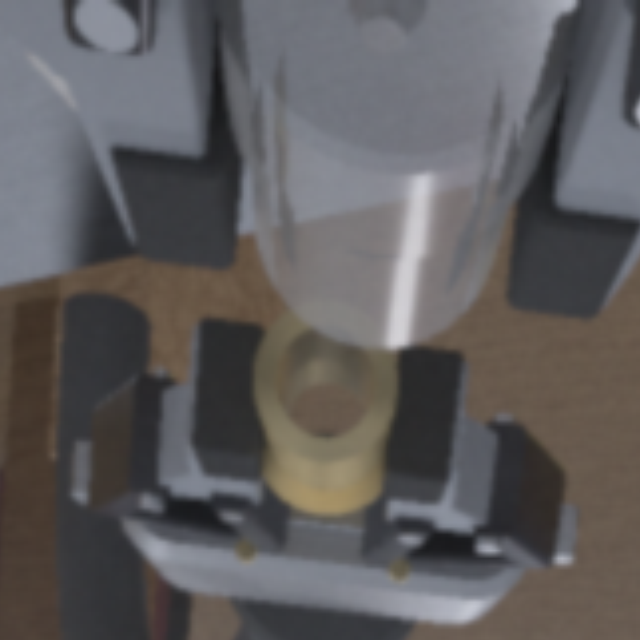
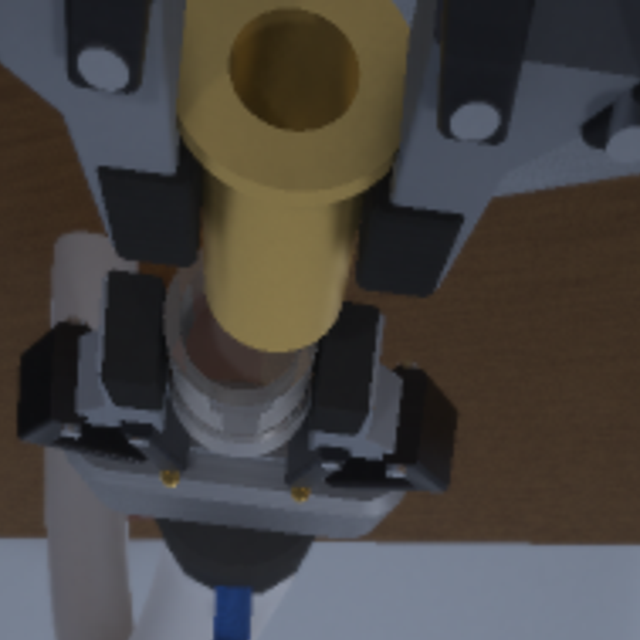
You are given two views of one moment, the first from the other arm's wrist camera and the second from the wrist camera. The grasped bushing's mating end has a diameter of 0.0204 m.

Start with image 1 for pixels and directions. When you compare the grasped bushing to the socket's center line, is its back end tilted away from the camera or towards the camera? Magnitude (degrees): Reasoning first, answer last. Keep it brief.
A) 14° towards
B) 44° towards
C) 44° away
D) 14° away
Leading end at (325, 383)
30 mm back along its center line: (328, 425)
If it were straight, that would be at (323, 470)
The difference has a component of 43.2 px away from the camera
At about 6.06 px/mm, that's 43.2 / 6.06 = 7.1 mm
Its back end leans asin(7.1 / 30) = 14° that way, so its leading end points towards the camera
Answer: D
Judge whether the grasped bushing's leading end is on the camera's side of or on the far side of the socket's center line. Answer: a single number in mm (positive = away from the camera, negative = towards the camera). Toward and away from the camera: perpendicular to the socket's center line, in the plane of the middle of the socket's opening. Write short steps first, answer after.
Image 1: leading end at (325, 383), socket at (377, 220)
Image 2: leading end at (274, 285), socket at (241, 323)
Let g be the gap along the axis, d the offset away from image 1's camera, and s the offset to the right in image 1
s ≈ -5.2 mm
In image 1 it looks 19.0 mm out along the axis: 0.54 g - 0.84 d - 0.03 s = 19.0
In image 2 it looks 5.0 mm out along the axis: 0.35 g + 0.93 d + 0.11 s = 5.0
Solving: g = 27.9 mm, d = -4.5 mm
Answer: -4.5
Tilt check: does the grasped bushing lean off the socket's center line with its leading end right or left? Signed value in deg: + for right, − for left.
-1
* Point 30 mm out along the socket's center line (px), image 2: (243, 236)
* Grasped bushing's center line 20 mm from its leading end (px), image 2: (285, 169)
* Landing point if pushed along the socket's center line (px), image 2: (267, 356)
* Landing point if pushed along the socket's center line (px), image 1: (328, 259)
